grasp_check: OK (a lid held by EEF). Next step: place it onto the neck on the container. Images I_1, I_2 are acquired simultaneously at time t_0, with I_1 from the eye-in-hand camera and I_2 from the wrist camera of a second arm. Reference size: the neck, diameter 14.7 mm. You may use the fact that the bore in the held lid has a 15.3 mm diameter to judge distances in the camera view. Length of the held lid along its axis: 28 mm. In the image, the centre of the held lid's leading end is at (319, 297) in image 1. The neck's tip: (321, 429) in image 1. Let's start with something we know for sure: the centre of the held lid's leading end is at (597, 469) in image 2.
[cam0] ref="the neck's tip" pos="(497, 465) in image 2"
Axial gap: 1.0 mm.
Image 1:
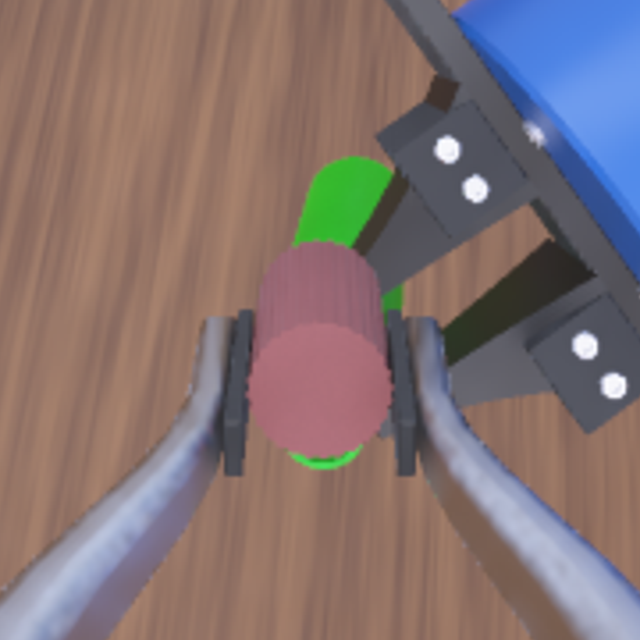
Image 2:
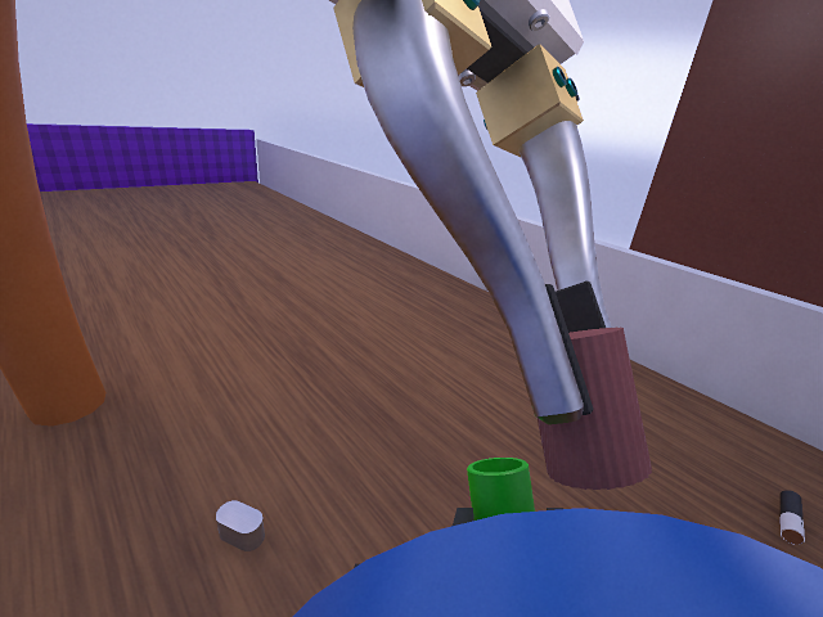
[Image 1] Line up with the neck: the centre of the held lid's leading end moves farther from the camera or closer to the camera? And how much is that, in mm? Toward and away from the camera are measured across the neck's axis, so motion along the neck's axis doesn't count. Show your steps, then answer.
Image 1: leading end at (319, 297), neck at (321, 429)
Image 2: leading end at (597, 469), neck at (497, 465)
Let g be the gap along the axis, d the offset away from image 1's camera, and s the offset to the right in image 1
s ≈ -4.0 mm
In image 1 it looks -19.1 mm out along the axis: 0.54 g + 0.84 d + 0.02 s = -19.1
In image 2 it looks -2.2 mm out along the axis: 0.97 g + 0.17 d - 0.19 s = -2.2
Solving: g = 1.0 mm, d = -23.3 mm
Answer: farther, 23.3 mm
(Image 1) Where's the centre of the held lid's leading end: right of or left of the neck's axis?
left
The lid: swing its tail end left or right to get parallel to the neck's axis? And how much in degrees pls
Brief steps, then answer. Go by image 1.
Leading end at (319, 297)
20 mm back along its center line: (319, 361)
If it were straight, that would be at (307, 361)
The difference has a component of 12.7 px right
At about 7.02 px/mm, that's 12.7 / 7.02 = 1.8 mm
Its tail end leans asin(1.8 / 20) = 5° that way, so its leading end points left
Answer: left, 5°
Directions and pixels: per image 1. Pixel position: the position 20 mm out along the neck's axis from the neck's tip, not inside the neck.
(308, 508)
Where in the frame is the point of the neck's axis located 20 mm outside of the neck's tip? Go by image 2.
(485, 381)
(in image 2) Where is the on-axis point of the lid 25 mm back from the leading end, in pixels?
(573, 348)
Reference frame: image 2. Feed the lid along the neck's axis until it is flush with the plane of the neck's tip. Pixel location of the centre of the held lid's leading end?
(598, 474)
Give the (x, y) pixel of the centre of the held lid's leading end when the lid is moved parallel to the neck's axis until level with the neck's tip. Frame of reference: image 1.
(320, 294)
